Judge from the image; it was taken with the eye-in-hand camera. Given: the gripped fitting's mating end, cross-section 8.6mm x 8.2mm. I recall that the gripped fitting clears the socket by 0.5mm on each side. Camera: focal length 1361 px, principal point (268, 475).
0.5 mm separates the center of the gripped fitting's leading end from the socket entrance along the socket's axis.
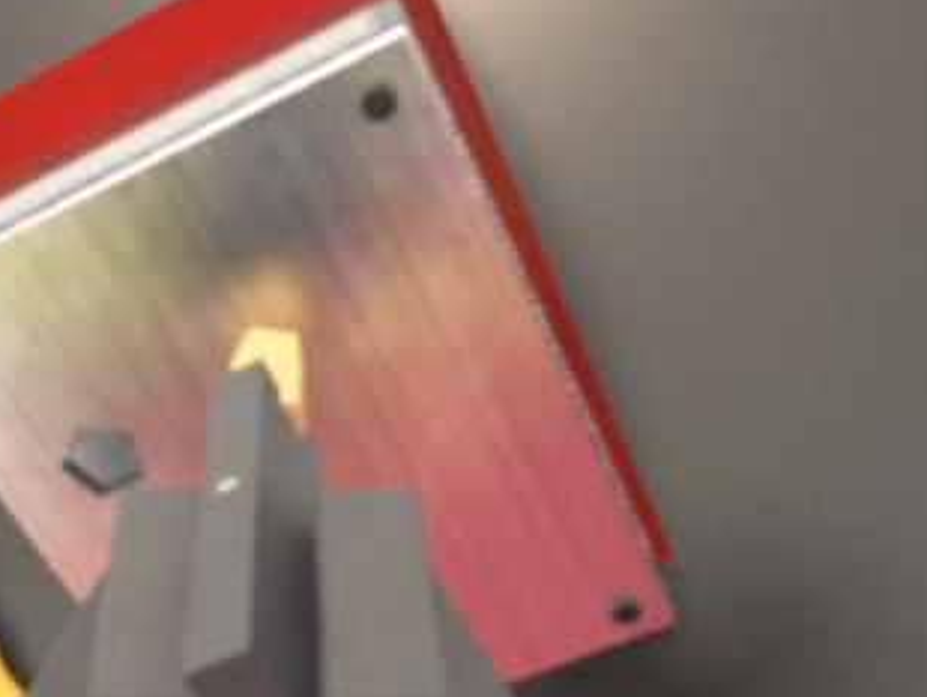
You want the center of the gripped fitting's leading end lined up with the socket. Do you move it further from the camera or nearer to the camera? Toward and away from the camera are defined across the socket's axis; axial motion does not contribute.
Further
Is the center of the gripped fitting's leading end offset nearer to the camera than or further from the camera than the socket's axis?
Nearer
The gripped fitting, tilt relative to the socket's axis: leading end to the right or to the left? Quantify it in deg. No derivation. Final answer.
0°
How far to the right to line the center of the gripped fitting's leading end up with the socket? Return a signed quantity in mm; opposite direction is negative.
-18
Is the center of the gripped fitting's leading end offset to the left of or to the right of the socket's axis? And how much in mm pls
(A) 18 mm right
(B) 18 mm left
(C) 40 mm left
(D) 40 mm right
A
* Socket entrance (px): (104, 462)
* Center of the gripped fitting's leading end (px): (269, 357)
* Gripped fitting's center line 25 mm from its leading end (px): (265, 473)
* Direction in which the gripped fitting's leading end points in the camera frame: [0.02, -0.53, 0.85]
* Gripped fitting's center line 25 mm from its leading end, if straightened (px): (266, 474)
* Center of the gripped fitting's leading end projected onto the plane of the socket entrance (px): (269, 355)
